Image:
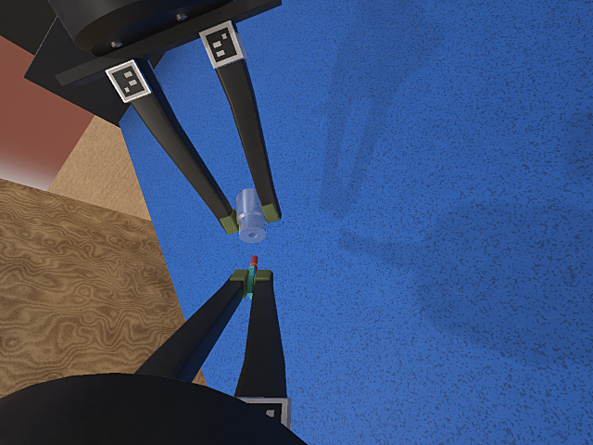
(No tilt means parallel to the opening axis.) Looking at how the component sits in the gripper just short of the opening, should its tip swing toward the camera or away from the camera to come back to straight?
Its tip should swing 6.7° toward the camera.
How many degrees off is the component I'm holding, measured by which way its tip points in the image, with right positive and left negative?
5.7°
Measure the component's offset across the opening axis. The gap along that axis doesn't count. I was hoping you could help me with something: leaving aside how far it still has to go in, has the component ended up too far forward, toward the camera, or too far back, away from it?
back
